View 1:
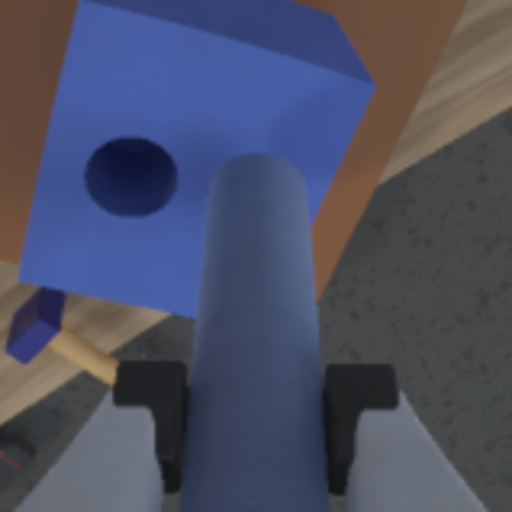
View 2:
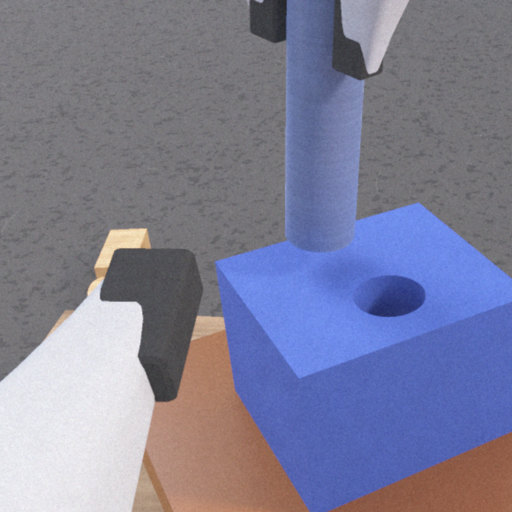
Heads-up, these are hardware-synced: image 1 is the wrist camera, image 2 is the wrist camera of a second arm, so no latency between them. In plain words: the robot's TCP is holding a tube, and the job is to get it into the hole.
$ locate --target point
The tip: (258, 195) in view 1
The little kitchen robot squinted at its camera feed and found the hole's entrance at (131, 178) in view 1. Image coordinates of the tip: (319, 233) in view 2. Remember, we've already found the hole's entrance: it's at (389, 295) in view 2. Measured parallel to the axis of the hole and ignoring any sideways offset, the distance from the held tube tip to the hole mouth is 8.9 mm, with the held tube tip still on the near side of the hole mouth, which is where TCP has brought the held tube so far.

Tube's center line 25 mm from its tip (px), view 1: (257, 285)
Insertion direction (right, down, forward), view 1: [-0.06, -0.70, 0.72]
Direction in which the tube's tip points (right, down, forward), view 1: [0.03, -0.73, 0.69]
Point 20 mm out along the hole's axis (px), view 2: (387, 223)
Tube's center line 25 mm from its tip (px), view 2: (323, 143)
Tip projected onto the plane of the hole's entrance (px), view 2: (322, 263)
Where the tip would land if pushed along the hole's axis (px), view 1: (253, 171)
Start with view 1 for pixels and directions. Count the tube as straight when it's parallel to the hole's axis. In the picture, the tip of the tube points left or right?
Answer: right
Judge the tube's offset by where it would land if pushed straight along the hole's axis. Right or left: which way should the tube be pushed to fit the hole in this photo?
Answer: It should be pushed to the left.
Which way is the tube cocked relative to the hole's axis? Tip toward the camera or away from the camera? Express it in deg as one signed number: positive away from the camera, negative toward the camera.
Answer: -2
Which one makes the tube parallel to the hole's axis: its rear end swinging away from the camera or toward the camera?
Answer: Toward
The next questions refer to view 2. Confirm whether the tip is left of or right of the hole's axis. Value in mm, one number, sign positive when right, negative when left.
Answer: -16.2
